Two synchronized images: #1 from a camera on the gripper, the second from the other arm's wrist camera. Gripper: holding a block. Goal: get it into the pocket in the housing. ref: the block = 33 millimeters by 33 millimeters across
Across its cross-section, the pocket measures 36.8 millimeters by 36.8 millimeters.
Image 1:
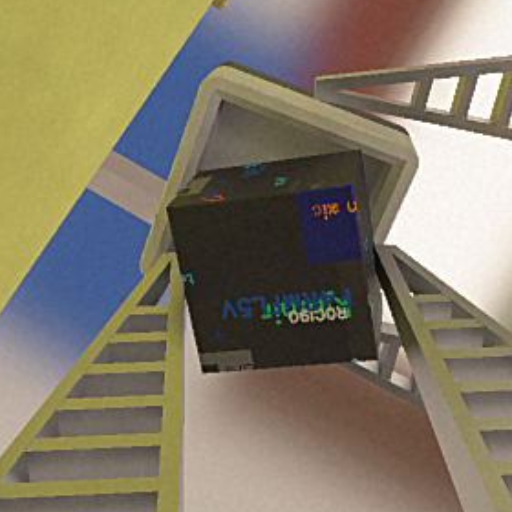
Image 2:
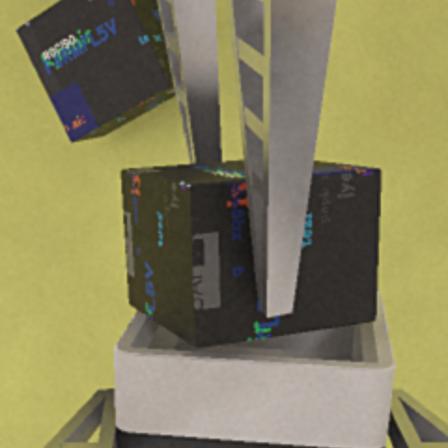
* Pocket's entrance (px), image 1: [274, 216]
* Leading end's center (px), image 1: [291, 238]
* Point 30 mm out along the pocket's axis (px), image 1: [262, 265]
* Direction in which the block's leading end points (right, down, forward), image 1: [0.20, -0.35, 0.92]
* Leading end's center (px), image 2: [245, 313]
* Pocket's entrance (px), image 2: [260, 315]
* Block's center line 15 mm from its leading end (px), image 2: [244, 229]
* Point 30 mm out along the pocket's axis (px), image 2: [268, 147]
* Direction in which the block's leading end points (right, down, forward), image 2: [0.04, 0.94, 0.34]
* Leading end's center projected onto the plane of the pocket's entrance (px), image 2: [245, 323]
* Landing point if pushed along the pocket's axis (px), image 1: [292, 235]
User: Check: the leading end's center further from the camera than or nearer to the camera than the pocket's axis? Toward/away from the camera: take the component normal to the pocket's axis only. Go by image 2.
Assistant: Nearer
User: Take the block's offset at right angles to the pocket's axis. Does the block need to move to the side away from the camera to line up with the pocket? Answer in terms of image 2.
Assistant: Yes
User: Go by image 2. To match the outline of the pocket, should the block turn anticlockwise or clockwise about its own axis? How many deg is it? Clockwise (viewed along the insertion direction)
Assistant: 30° clockwise
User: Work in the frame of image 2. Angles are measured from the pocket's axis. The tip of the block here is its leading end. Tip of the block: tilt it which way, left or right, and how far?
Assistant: 3° to the left
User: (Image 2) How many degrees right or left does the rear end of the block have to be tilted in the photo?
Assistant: 3° right.
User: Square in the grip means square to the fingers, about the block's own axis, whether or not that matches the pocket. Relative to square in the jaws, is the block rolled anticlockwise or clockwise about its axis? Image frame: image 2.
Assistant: Anticlockwise
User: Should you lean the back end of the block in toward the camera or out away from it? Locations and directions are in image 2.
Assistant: toward
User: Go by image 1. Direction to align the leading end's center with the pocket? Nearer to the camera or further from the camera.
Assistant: Nearer
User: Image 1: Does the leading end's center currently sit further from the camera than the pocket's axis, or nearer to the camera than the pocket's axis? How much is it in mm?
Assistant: 3 mm further
